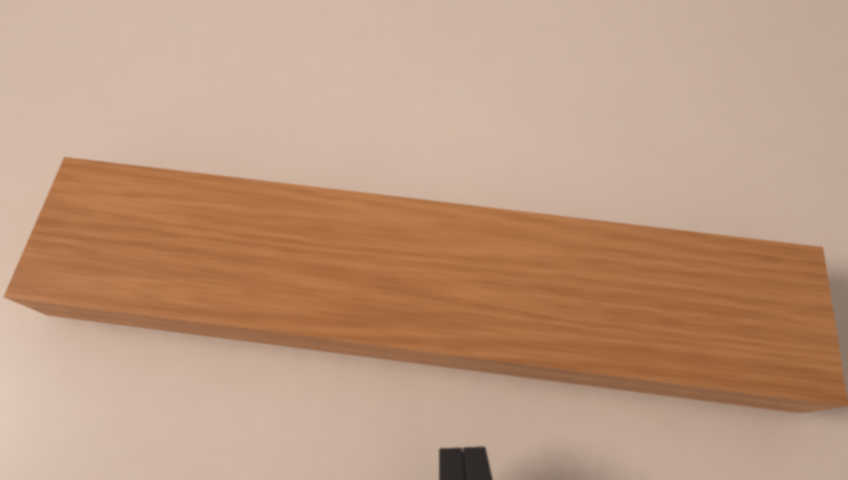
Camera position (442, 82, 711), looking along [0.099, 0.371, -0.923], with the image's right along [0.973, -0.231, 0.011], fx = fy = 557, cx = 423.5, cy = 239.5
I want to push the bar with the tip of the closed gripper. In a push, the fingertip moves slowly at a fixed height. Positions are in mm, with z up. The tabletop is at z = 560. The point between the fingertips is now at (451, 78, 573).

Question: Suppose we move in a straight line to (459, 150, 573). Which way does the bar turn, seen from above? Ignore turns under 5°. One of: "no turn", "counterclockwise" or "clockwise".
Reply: counterclockwise
